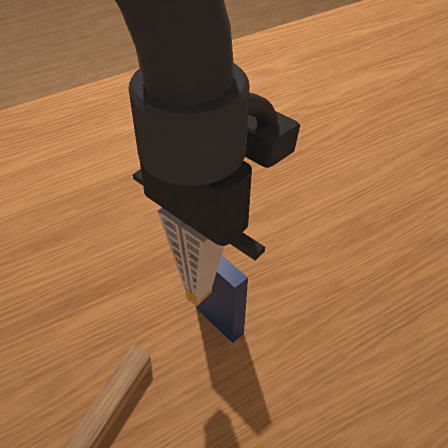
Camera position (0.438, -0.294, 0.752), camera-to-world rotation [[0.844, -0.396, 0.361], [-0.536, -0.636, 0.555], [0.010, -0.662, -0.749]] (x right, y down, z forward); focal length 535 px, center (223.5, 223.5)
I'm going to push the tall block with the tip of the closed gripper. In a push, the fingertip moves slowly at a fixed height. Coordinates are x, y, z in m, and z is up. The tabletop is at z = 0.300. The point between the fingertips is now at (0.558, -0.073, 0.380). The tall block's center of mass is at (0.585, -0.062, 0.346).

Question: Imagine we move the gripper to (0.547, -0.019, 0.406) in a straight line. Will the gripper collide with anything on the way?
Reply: No.
